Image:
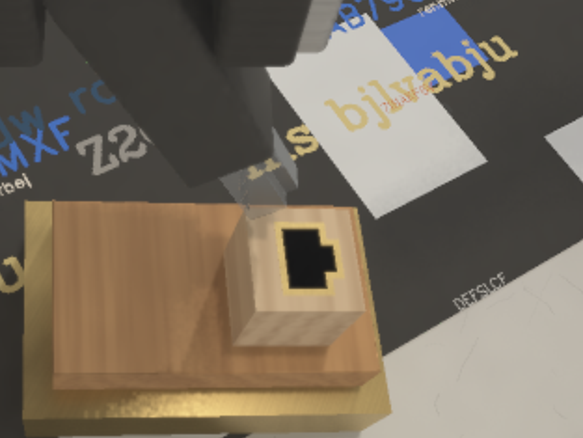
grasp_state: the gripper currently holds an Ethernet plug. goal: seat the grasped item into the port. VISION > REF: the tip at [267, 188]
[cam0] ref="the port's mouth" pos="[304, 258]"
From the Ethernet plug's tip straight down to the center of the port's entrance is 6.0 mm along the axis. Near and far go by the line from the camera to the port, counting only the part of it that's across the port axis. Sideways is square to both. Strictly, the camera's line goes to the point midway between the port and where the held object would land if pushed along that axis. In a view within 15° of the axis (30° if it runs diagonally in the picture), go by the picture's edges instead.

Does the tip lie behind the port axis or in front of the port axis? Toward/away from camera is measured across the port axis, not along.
Behind
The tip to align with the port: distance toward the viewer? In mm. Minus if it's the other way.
5
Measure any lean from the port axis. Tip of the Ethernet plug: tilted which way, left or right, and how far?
37° to the right
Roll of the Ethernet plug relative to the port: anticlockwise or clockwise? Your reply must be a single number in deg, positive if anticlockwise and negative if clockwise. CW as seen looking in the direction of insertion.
-3
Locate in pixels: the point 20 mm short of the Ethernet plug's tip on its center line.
[215, 110]
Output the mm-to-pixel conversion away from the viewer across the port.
4.9
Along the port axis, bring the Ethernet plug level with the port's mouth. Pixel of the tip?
[258, 206]
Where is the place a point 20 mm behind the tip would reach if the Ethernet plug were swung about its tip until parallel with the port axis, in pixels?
[305, 113]
